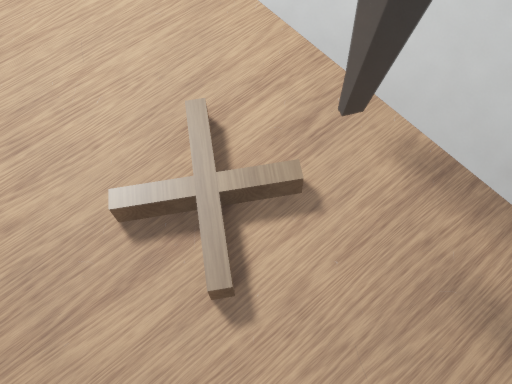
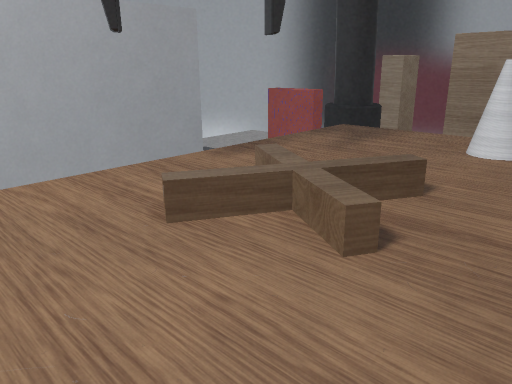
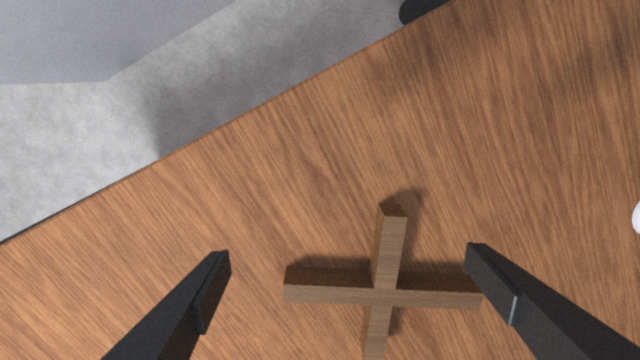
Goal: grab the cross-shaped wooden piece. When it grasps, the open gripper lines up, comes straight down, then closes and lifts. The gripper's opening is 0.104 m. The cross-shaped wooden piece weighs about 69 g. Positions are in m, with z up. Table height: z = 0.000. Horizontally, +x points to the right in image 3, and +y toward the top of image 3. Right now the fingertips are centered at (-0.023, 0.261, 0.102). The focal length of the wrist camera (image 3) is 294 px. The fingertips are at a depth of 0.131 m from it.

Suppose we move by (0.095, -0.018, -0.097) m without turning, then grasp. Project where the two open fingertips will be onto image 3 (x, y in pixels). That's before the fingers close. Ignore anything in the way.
(389, 206) and (524, 202)

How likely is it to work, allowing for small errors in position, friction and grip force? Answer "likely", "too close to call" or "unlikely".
unlikely
